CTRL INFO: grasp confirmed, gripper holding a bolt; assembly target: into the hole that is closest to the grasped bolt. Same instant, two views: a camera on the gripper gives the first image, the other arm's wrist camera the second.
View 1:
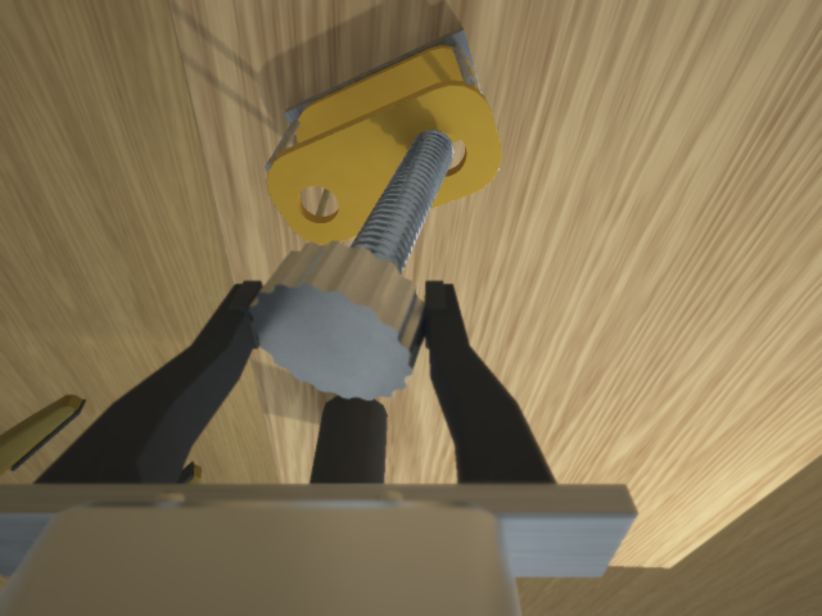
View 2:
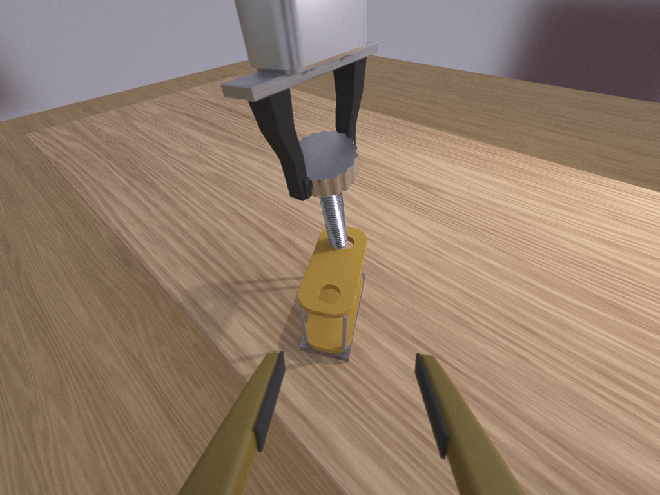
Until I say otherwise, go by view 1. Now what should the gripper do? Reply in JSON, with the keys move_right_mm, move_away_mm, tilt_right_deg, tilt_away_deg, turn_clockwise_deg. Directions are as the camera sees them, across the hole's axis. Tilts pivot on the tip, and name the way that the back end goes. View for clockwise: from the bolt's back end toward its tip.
{"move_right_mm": 4.3, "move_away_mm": 4.9, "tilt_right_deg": 16, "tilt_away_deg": -2, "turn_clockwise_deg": 0}
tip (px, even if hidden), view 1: [434, 149]
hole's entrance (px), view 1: [444, 155]
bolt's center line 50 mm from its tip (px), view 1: [403, 207]
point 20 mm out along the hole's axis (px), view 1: [446, 173]
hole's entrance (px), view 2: [344, 242]
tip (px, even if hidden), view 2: [338, 241]
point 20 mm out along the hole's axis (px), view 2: [344, 228]
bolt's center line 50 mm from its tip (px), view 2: [334, 215]
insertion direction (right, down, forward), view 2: [0.02, 0.69, 0.72]
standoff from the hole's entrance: 2.7 mm
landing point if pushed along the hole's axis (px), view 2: [338, 243]
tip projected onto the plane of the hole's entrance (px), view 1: [433, 147]
